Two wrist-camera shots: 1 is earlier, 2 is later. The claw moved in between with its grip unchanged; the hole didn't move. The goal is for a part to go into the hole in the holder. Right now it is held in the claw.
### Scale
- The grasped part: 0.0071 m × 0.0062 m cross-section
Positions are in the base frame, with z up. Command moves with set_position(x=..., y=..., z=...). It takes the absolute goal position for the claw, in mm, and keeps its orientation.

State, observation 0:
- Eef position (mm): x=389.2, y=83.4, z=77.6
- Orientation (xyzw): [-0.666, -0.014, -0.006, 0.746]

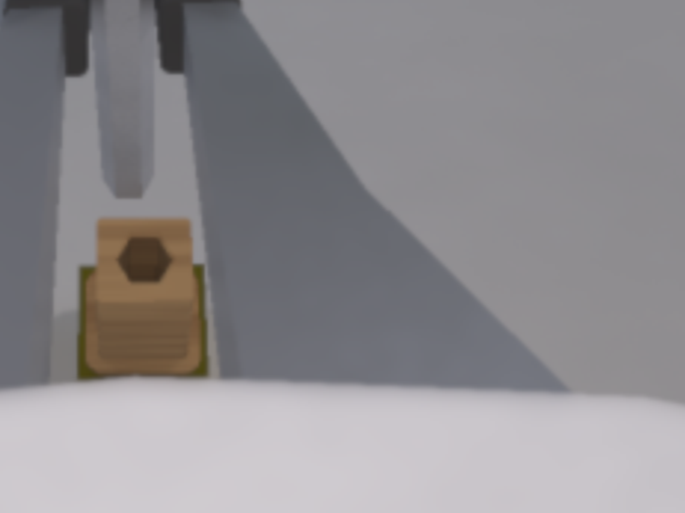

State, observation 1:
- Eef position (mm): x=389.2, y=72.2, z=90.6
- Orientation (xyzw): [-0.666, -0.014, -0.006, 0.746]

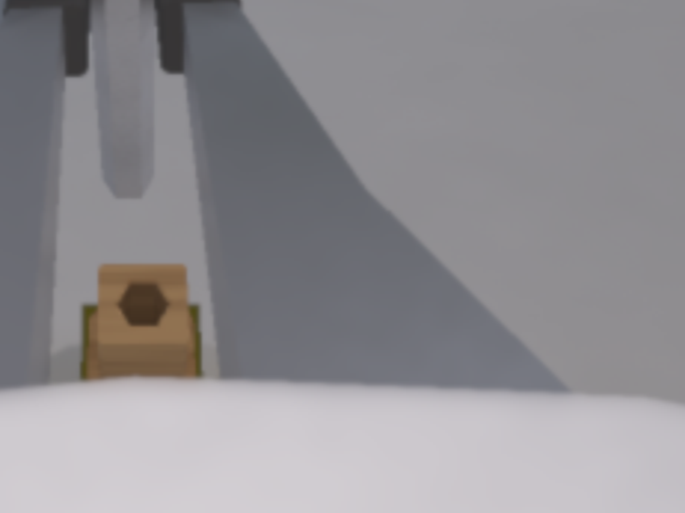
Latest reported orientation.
[-0.666, -0.014, -0.006, 0.746]
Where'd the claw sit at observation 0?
x=389.2, y=83.4, z=77.6
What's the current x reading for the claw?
389.2
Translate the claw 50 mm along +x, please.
set_position(x=439.2, y=72.2, z=90.6)
